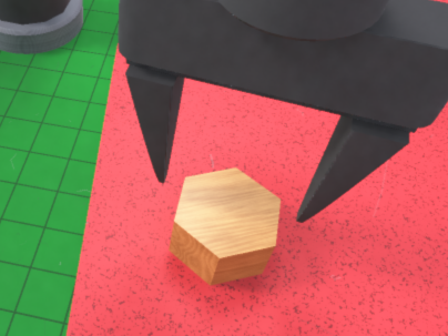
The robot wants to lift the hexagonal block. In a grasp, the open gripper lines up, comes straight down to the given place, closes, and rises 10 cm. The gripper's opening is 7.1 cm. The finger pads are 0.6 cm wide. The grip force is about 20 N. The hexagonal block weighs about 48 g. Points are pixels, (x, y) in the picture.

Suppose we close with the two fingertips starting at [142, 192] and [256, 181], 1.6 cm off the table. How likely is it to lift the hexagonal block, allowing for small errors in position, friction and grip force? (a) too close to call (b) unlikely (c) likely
a
